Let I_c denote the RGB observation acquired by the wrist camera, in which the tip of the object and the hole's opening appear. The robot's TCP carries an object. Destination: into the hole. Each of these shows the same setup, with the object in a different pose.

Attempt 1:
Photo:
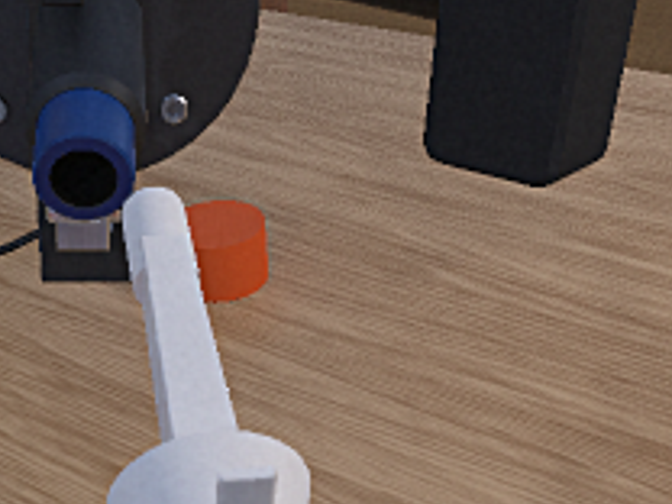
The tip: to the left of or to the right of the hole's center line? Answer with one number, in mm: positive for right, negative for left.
8

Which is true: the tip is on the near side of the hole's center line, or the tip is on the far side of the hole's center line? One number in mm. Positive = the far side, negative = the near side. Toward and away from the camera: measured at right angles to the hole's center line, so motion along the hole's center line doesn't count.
-4

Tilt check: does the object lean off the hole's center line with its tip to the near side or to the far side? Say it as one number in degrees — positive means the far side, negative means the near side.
-2.5
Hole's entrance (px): (83, 179)
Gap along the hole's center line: 12 mm

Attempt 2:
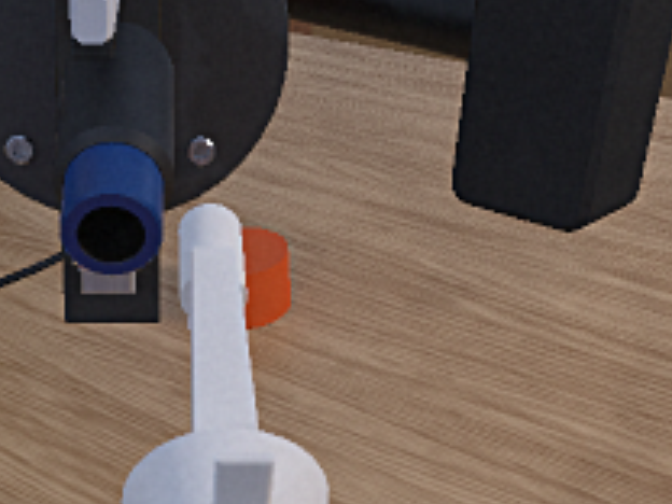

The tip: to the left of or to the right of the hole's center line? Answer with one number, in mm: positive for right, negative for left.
11

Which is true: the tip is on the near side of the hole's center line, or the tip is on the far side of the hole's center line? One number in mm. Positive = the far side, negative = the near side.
-5

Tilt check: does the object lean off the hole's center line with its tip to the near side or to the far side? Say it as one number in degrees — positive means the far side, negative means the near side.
0.0
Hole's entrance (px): (111, 235)
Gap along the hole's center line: 5 mm

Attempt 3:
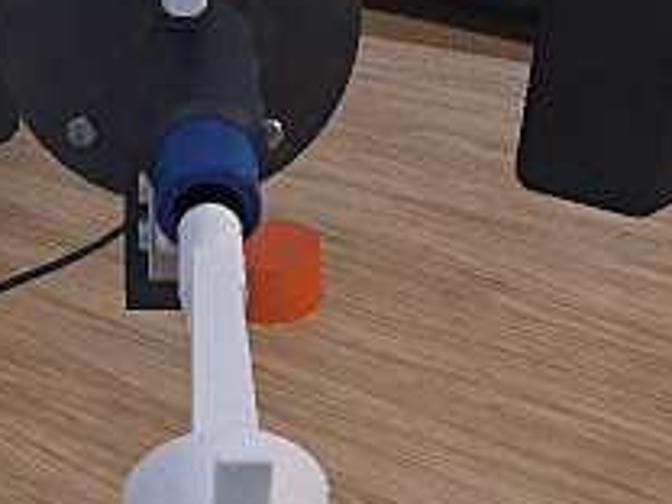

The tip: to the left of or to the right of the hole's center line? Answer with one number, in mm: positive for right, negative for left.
0

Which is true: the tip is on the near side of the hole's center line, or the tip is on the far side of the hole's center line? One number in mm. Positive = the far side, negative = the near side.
0

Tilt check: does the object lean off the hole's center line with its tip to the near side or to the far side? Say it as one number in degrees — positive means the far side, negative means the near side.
0.0
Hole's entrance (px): (208, 212)
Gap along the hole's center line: 3 mm

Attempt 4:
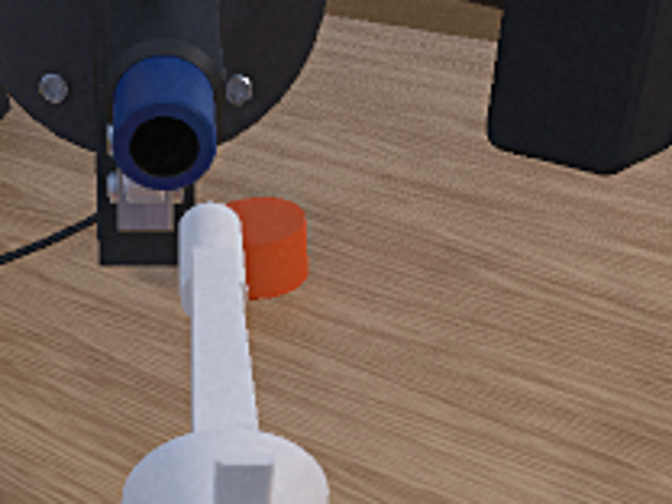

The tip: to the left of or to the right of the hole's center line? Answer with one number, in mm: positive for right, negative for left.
5

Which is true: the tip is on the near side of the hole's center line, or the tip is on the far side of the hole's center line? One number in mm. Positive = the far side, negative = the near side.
4

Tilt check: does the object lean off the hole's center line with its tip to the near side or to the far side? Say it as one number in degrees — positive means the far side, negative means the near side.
0.0
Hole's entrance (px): (164, 148)
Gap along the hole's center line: 10 mm

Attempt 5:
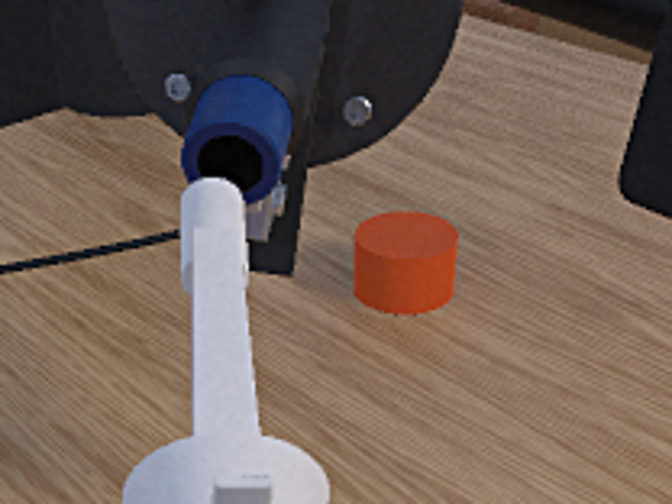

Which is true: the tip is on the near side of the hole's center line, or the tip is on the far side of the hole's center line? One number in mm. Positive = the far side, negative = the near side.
-3

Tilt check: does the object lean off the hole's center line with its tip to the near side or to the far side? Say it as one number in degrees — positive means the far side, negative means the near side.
-0.9
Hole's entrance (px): (230, 165)
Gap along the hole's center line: 13 mm

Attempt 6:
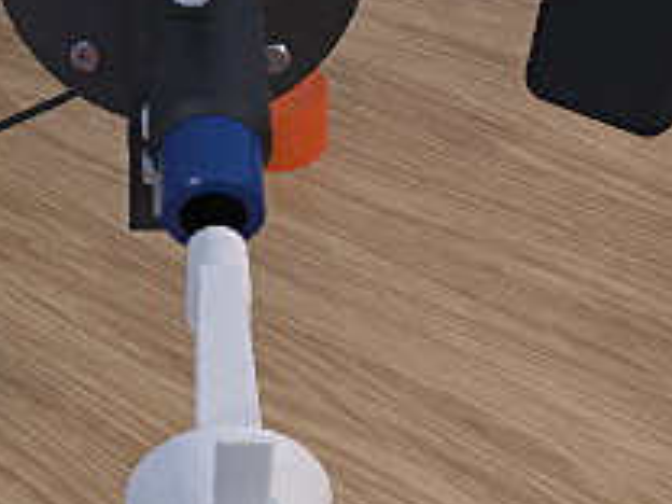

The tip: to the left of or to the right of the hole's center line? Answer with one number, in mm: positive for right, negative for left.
0

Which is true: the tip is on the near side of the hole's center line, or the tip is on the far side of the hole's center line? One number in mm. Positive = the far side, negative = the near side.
0

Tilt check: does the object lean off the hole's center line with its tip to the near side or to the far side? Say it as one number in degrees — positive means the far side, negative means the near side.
14.8
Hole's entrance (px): (213, 217)
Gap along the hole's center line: 5 mm

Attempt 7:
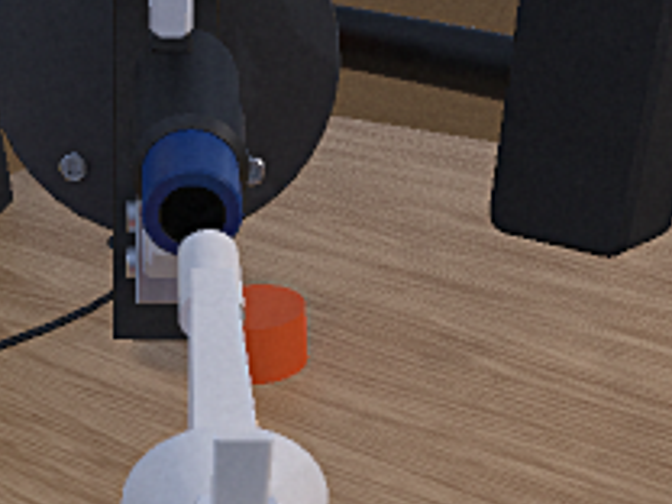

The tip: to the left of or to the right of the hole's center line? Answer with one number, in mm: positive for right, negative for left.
2

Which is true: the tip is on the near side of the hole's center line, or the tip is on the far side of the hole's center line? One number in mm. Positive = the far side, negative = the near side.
0

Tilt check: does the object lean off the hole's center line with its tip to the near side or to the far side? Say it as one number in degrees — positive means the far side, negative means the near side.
0.0
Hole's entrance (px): (192, 216)
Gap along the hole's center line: 9 mm

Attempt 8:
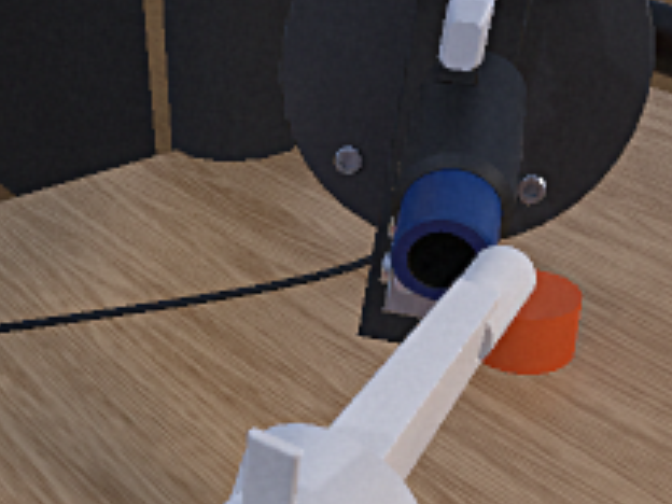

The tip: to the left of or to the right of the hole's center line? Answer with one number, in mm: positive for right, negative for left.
7

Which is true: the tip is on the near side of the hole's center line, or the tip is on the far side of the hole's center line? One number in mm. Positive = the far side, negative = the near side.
-5

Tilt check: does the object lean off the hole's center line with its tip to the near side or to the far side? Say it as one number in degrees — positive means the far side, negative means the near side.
1.3
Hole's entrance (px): (441, 261)
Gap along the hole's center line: 8 mm
